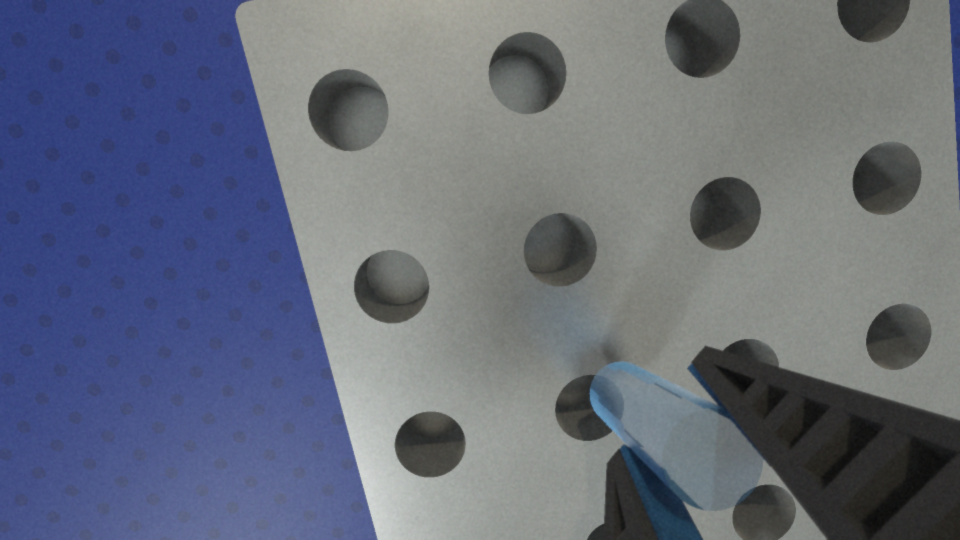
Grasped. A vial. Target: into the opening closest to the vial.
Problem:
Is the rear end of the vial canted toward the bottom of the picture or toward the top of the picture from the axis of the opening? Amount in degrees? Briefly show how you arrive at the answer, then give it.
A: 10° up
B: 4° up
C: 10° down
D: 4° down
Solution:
Tip at (620, 392)
30 mm back along its center line: (682, 437)
If it were straight, that would be at (690, 476)
The difference has a component of 37.1 px toward the top of the picture
At about 6.86 px/mm, that's 37.1 / 6.86 = 5.4 mm
Its rear end leans asin(5.4 / 30) = 10° that way, so its tip points toward the bottom of the picture
Answer: A

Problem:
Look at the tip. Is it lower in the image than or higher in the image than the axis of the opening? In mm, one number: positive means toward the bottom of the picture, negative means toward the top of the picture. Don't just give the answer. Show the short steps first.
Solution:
Tip at (620, 392), opening at (589, 408)
Gap along the axis ≈ 6.8 mm
Pushed straight in, it lands at (609, 379)
Its miss has a component of 27.8 px toward the top of the picture
Scale that way ≈ 4.65 px/mm
Offset = 27.8 / 4.65 = 6.0 mm
Answer: -6.0

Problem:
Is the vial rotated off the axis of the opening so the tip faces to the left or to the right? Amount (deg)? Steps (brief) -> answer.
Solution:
Tip at (620, 392)
30 mm back along its center line: (682, 437)
If it were straight, that would be at (690, 476)
The difference has a component of 9.0 px to the left
At about 7.15 px/mm, that's 9.0 / 7.15 = 1.3 mm
Its rear end leans asin(1.3 / 30) = 2° that way, so its tip points to the right
Answer: 2° right
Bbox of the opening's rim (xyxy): [555, 374, 624, 440]
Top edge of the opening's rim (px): (590, 374)
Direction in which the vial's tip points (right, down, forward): [-0.03, 0.02, 1.00]
